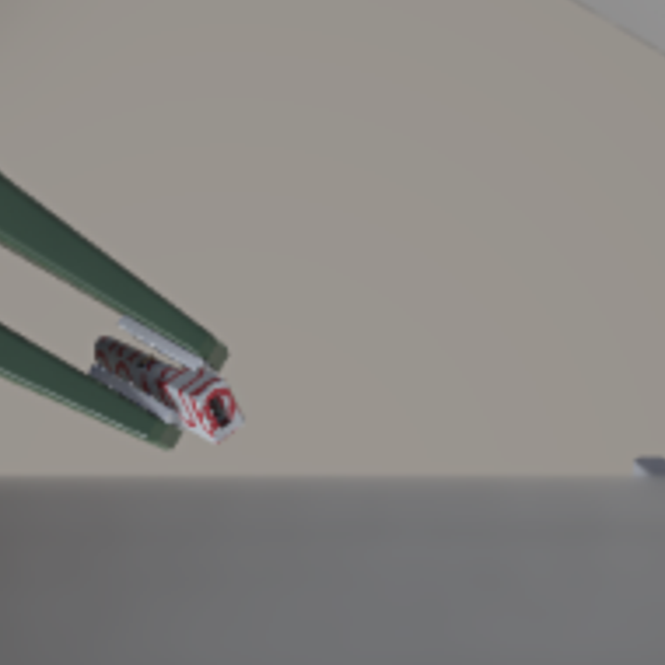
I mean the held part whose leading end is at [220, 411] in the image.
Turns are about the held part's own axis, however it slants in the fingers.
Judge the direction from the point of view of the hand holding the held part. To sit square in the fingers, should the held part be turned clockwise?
yes

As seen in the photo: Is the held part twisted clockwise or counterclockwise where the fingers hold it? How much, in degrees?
clockwise, 27°
